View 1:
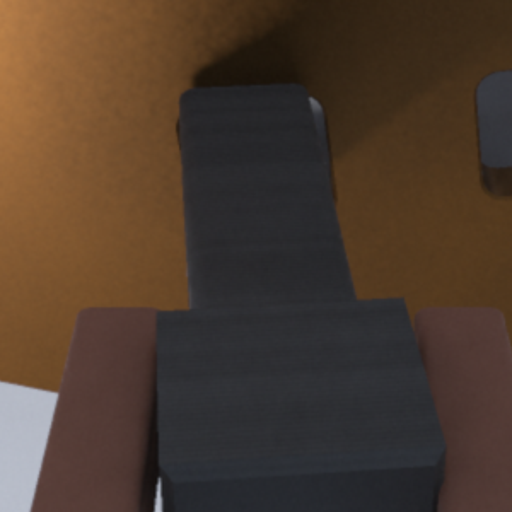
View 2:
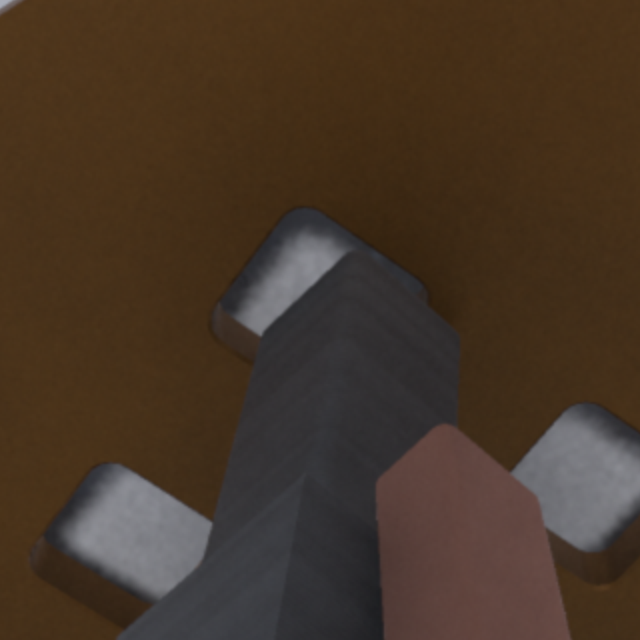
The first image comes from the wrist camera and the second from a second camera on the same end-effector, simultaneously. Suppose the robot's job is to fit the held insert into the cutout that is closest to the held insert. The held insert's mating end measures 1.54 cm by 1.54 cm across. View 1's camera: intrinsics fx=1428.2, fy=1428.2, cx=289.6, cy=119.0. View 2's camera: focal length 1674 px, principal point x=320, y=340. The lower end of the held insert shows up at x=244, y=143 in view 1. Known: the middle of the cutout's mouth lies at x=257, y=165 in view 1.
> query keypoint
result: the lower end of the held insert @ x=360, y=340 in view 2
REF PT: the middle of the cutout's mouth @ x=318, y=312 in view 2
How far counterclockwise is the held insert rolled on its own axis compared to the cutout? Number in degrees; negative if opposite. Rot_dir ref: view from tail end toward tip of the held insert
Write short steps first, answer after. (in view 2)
Across its tip, its midline runs from x=304, y=292 to x=414, y=387
Matched to the cutout, that would run from x=298, y=298 to x=420, y=381
So it's rolled about 7° clockwise
=> -7

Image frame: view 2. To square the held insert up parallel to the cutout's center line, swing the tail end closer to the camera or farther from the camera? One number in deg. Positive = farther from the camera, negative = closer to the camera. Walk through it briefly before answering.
If it were straight, the held insert would be seen about 24° from end-on
It's seen about 29° from end-on
Its tail end leans 29 - 24 = 5° farther from the camera, so its tip points closer to the camera
=> -5

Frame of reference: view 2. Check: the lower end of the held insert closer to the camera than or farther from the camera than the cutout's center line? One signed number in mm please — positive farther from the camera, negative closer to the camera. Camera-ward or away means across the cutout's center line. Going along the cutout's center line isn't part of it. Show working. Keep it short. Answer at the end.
View 2: tip at x=360, y=340, cutout at x=318, y=312
View 1: tip at x=244, y=143, cutout at x=257, y=165
Let g be the gap along the axis, d the offset away from view 2's camera, and s the offset to the right in view 2
s ≈ 4.4 mm
In view 2 it looks 2.3 mm out along the axis: 0.39 g + 0.92 d - 0.03 s = 2.3
In view 1 it looks -2.6 mm out along the axis: 0.51 g - 0.56 d - 0.65 s = -2.6
Solving: g = 2.3 mm, d = 1.7 mm
=> 1.7

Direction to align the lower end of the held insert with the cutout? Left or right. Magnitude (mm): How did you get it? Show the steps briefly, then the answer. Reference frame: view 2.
Tip at x=360, y=340, cutout at x=318, y=312
Gap along the axis ≈ 2.5 mm
Pushed straight in, it lands at x=360, y=330
Its miss has a component of 43.1 px right
Scale that way ≈ 9.75 px/mm
Offset = 43.1 / 9.75 = 4.4 mm
=> 4.4 mm left

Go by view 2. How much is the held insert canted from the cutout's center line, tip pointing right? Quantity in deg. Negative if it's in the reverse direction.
3
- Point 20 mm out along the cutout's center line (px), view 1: x=255, y=257
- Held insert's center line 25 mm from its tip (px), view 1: x=260, y=258
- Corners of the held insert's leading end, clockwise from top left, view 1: x=178, y=88, x=308, y=83, x=308, y=195, x=182, y=201
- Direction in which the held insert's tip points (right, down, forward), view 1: [-0.10, -0.47, 0.88]
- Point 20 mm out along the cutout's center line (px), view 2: x=309, y=397
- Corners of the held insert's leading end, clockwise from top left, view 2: x=253, y=339, x=356, y=243, x=467, y=341, x=363, y=432
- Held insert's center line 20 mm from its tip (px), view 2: x=344, y=444
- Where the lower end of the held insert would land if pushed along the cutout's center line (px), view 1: x=245, y=133
